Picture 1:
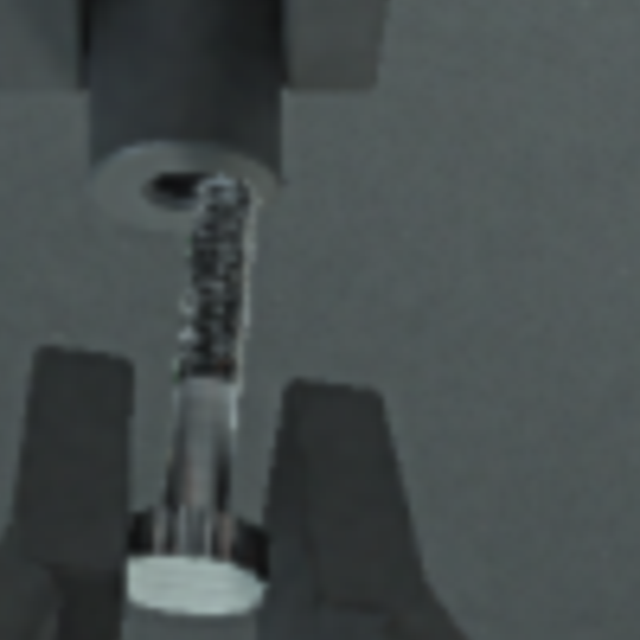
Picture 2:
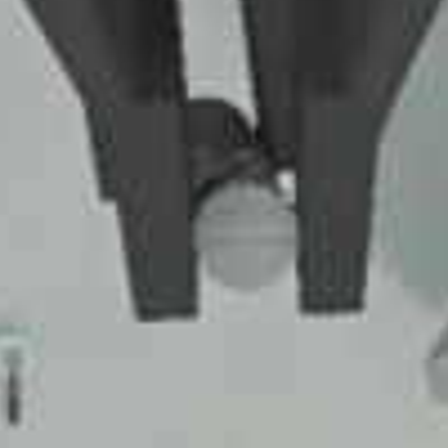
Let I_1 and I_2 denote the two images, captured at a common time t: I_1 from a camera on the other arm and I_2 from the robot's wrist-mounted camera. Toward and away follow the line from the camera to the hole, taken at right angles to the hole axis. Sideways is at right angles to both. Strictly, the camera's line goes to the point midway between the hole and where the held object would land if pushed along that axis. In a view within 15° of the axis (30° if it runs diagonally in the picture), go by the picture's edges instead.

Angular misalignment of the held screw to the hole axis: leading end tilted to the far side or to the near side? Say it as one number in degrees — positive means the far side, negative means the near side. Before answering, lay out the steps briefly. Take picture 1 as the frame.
If it were straight, the held screw would be seen about 63° from end-on
It's seen about 61° from end-on
Its tail end leans 63 - 61 = 2° to the near side, so its leading end points to the far side
Answer: 2
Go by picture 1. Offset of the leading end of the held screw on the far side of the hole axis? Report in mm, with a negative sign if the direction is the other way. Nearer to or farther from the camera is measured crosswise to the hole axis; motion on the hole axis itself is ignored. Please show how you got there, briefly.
Picture 1: leading end at (226,191), hole at (184,191)
Picture 2: leading end at (243,171), hole at (221,199)
Let g be the gap along the axis, d the offset away from picture 1's camera, and s the offset to the right in picture 1
s ≈ 3.3 mm
In picture 1 it looks 0.0 mm out along the axis: 0.89 g + 0.45 d = 0.0
In picture 2 it looks -2.2 mm out along the axis: 0.28 g + 0.94 d + 0.18 s = -2.2
Solving: g = 1.8 mm, d = -3.5 mm
Answer: -3.5
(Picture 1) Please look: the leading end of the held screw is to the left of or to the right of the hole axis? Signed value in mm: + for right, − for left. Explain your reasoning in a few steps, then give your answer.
Leading end at (226,191), hole at (184,191)
Gap along the axis ≈ 1.8 mm
Pushed straight in, it lands at (226,170)
Its miss has a component of 42.1 px right
Scale that way ≈ 12.79 px/mm
Offset = 42.1 / 12.79 = 3.3 mm
Answer: 3.3
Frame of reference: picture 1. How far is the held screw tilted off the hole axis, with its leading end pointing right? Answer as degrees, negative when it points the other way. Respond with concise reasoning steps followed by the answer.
Leading end at (226,191)
30 mm back along its center line: (190,552)
If it were straight, that would be at (228,560)
The difference has a component of 38.4 px left
At about 13.57 px/mm, that's 38.4 / 13.57 = 2.8 mm
Its tail end leans asin(2.8 / 30) = 5° that way, so its leading end points right
Answer: 5
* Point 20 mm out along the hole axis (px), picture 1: (184,428)
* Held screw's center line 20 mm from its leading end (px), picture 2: (245,210)
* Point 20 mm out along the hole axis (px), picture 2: (237,245)
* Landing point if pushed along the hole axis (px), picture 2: (242,167)
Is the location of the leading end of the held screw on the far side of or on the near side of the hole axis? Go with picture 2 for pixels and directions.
Near side
